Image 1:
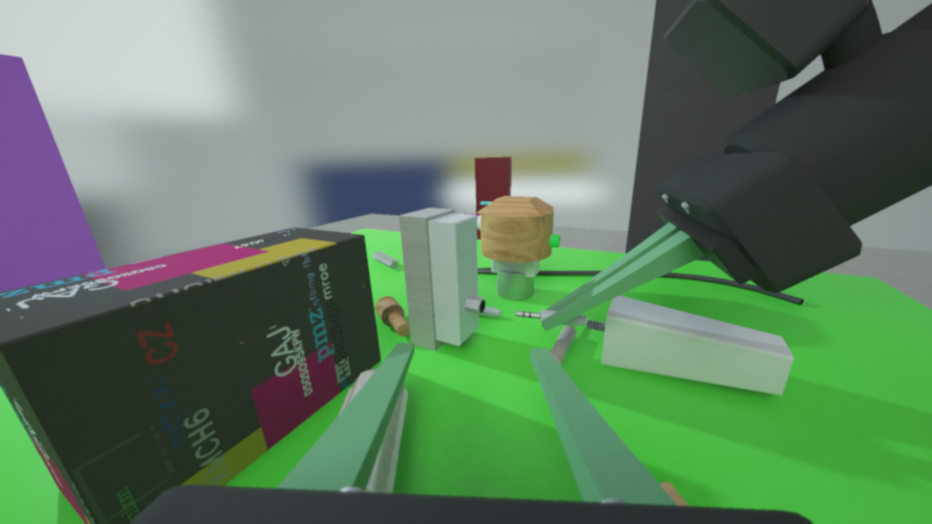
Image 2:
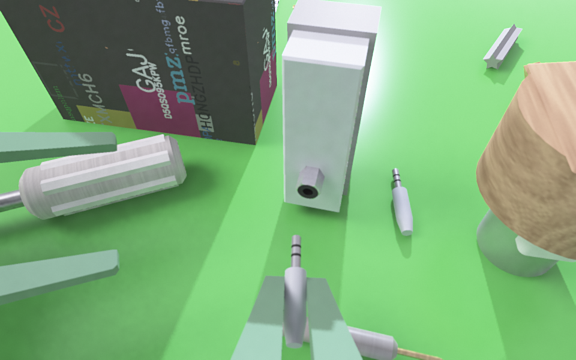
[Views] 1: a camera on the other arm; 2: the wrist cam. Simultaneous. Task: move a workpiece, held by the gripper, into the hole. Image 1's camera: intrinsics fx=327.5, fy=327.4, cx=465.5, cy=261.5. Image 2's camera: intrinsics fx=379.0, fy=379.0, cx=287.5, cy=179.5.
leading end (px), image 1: (515, 313)
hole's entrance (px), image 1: (482, 306)
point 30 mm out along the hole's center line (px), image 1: (531, 316)
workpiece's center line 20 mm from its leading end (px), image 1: (552, 317)
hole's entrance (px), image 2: (307, 191)
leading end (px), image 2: (296, 236)
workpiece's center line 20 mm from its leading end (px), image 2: (295, 289)
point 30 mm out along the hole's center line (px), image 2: (290, 258)
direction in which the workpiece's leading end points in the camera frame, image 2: [0.03, -0.75, 0.67]
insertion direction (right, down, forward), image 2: [0.23, -0.74, 0.63]
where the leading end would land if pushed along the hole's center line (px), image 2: (308, 191)
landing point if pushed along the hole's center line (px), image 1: (482, 306)
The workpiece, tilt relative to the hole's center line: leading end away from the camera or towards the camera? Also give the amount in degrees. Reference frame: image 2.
3° away
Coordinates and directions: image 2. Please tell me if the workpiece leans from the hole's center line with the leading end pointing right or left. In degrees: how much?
11° left
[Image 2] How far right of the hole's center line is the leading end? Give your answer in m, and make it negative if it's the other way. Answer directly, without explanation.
0.0001
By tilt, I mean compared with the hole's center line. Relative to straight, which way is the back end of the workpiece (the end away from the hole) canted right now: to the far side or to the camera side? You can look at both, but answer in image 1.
Far side
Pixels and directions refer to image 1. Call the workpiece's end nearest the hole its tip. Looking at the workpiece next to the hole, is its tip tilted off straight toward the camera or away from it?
Its tip is tilted off toward the camera.
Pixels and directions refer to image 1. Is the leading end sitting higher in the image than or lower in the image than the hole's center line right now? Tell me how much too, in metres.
0.0000 m
